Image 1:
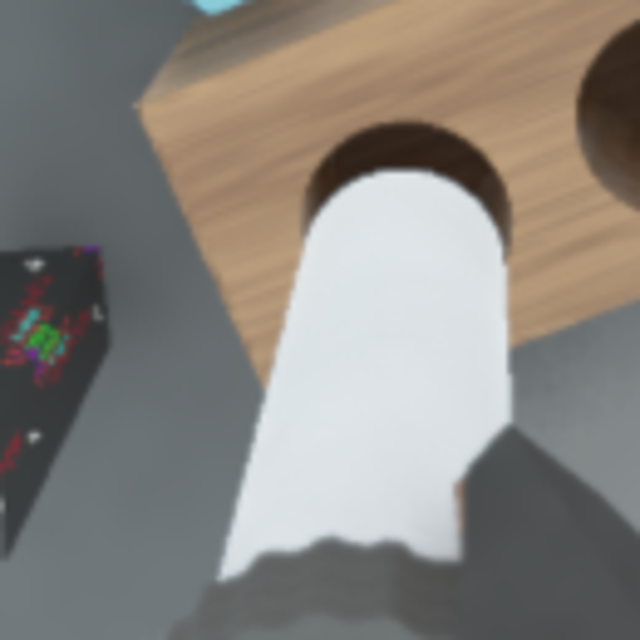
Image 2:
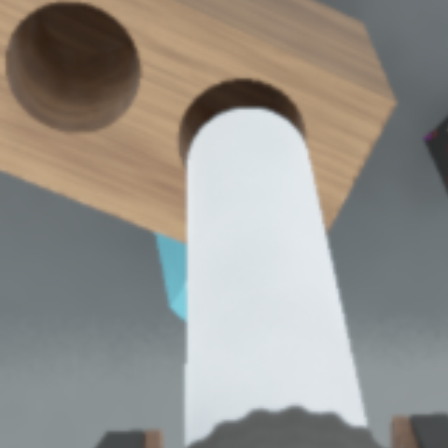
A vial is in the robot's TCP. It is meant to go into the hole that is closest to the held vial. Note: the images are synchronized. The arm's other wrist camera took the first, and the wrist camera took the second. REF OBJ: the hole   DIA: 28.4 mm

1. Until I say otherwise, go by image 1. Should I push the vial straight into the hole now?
Yes. It's lined up and straight, so guide it straight in.
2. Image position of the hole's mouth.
(406, 224)
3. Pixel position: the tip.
(403, 265)
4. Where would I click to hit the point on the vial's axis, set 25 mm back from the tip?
(396, 329)
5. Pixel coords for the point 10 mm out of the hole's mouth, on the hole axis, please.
(404, 245)
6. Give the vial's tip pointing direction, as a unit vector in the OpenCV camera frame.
[0.08, -0.27, 0.96]
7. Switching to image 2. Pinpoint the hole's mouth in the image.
(242, 141)
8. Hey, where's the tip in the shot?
(248, 165)
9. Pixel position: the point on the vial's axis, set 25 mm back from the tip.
(253, 214)
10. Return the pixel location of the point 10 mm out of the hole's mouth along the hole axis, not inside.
(244, 158)
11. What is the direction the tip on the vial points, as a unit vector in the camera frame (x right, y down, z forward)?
[-0.06, -0.53, 0.84]
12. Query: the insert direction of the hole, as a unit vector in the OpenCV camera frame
[-0.06, -0.53, 0.85]
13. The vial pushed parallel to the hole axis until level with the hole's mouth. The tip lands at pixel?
(245, 138)
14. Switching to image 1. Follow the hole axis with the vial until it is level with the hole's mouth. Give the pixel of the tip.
(406, 231)
